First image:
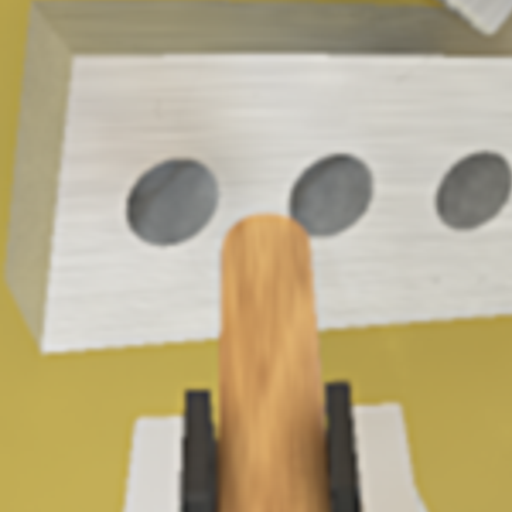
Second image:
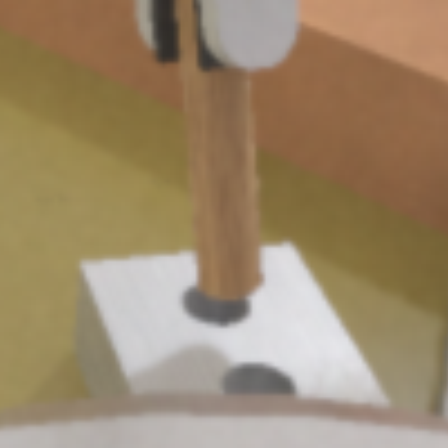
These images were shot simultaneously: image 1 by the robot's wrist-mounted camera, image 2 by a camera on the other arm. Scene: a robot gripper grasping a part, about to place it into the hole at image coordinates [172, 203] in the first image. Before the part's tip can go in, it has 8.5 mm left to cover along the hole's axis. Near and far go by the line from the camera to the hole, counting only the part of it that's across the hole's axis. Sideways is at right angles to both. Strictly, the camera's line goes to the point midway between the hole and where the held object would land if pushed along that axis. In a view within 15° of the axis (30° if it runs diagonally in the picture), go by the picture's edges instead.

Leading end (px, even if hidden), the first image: (266, 245)
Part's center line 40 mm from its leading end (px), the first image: (272, 478)
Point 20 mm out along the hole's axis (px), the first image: (238, 292)
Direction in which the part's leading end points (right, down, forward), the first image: [0.00, -0.61, 0.79]
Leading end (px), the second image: (231, 292)
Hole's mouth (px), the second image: (216, 303)
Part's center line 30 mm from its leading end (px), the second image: (217, 98)
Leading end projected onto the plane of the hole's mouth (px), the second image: (224, 337)
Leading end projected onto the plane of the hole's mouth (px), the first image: (237, 210)
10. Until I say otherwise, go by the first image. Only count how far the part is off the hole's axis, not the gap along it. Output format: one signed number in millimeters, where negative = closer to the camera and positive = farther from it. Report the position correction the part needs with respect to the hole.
-6.5
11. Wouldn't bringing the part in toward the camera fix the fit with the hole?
Yes
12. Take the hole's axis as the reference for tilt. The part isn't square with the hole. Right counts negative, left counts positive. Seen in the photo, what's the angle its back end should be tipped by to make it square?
-19°
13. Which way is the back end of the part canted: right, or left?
It's canted left.
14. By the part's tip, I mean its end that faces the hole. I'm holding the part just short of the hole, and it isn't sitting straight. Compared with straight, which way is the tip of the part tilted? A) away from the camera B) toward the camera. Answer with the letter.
A
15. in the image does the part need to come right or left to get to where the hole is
left
